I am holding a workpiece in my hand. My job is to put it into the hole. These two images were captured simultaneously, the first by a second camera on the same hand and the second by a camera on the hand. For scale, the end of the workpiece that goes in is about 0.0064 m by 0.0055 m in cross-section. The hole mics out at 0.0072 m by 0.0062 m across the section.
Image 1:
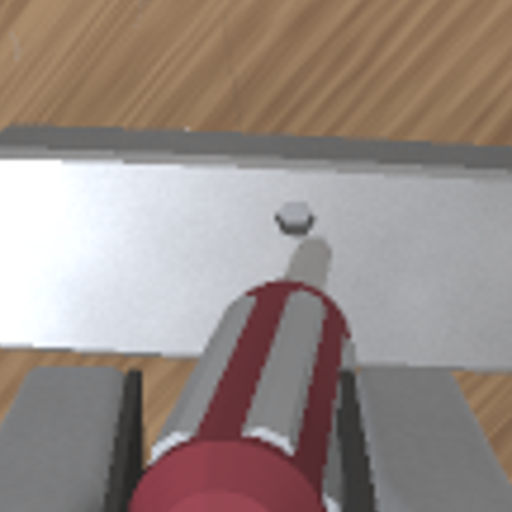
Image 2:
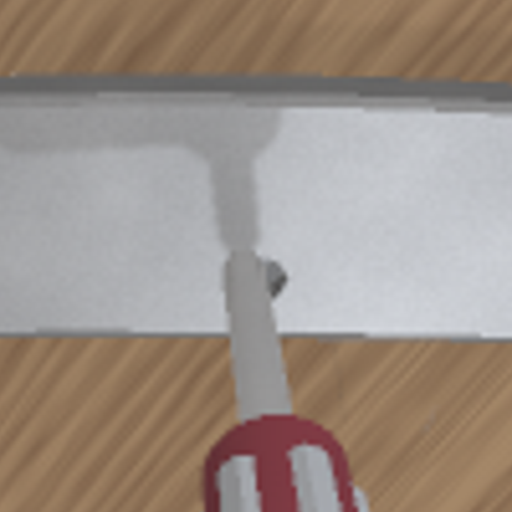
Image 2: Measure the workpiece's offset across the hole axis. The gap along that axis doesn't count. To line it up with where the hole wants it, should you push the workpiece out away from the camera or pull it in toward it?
Push out
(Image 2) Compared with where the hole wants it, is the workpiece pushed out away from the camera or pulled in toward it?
Pulled in
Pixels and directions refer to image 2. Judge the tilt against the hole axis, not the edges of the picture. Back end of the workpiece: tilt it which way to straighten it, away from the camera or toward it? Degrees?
Toward the camera, 6.8°
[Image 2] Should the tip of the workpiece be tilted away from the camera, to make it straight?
Yes
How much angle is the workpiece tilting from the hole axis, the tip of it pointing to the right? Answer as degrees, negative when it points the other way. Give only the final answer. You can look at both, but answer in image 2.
-4.7
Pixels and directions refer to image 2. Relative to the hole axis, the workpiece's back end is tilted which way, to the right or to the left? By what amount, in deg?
4.7° right
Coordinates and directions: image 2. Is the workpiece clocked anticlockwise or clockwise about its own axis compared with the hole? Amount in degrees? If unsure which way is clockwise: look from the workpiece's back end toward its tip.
Hard to tell from this view: somewhere between 21.0° clockwise and 10.0° anticlockwise. I'd look again from closer, or from another side.
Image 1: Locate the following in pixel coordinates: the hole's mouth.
[295, 219]
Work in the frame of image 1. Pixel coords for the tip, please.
[313, 251]
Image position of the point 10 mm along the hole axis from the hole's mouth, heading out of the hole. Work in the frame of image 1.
[295, 237]
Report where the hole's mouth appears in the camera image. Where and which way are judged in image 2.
[265, 279]
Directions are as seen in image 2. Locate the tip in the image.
[243, 266]
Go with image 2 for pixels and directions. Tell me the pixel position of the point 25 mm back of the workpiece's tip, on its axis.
[255, 347]
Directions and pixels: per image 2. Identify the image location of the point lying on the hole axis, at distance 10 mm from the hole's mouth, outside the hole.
[265, 300]
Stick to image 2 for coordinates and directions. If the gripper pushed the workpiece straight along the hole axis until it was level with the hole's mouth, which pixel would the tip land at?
[243, 255]
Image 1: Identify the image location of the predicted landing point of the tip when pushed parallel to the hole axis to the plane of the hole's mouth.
[313, 240]
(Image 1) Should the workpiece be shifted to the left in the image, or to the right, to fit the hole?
It should be shifted to the left.
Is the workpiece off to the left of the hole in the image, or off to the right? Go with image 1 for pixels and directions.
It's off to the right.
